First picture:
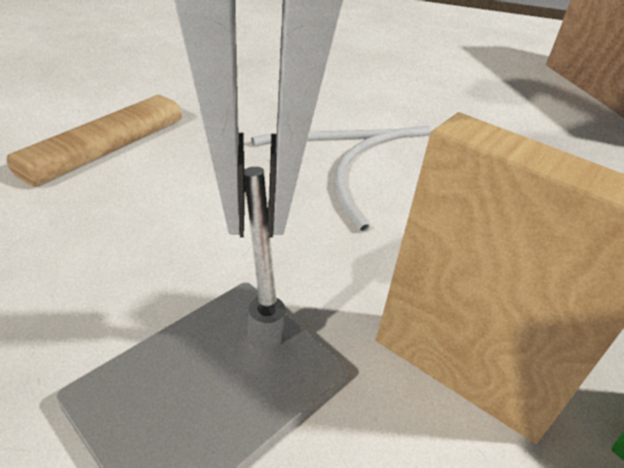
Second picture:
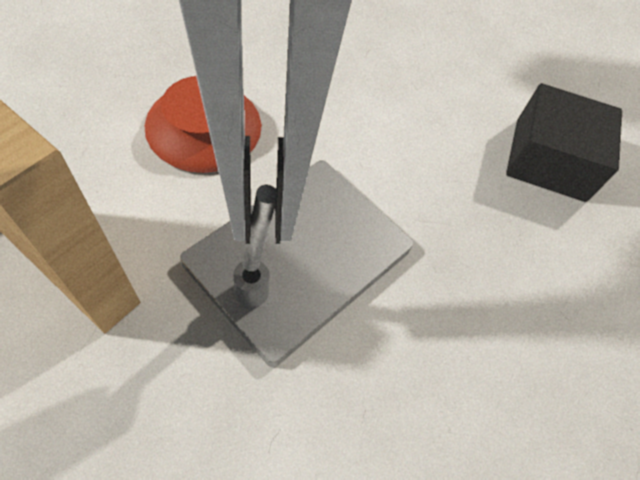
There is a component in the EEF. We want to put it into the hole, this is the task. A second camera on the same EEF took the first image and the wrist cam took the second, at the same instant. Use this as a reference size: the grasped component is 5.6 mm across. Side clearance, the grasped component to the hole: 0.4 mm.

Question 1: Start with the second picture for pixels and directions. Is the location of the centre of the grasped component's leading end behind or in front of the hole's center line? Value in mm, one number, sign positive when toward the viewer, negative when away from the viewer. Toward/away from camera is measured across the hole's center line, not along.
-1.4
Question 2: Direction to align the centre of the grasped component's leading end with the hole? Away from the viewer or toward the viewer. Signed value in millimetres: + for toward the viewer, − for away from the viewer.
+1.4
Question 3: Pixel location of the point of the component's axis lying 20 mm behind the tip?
[257, 237]
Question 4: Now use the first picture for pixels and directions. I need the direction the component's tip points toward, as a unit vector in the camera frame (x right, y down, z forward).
[0.03, 0.81, 0.58]
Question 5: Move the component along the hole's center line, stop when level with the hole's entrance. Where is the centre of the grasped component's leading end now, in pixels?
[267, 312]
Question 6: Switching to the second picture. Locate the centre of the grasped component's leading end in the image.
[251, 263]
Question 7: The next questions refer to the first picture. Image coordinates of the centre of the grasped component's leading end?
[267, 299]
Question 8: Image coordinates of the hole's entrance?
[267, 308]
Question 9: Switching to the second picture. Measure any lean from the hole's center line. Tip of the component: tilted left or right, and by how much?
Left by 6°
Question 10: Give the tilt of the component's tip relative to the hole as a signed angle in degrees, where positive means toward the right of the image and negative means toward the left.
-6°
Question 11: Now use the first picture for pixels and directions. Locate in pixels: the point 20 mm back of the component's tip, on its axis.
[262, 249]
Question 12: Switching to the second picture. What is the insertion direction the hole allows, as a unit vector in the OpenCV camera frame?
[-0.10, 0.49, 0.87]
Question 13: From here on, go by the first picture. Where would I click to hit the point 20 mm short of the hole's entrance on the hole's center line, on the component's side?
[268, 264]
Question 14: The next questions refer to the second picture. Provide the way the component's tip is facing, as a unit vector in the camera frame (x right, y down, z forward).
[-0.21, 0.42, 0.89]
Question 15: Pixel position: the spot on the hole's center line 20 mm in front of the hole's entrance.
[250, 246]
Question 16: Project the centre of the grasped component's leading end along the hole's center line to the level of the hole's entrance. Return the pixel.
[251, 271]
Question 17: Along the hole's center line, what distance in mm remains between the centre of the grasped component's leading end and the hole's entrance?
6.0 mm
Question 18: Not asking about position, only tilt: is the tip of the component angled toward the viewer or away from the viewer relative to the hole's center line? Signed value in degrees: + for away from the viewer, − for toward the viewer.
+5
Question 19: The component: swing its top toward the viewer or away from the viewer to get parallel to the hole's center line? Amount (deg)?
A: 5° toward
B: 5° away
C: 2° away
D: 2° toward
B
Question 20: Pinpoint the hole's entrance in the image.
[251, 275]
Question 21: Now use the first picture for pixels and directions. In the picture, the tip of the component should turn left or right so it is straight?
left
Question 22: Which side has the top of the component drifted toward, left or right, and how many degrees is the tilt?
Left, 6°
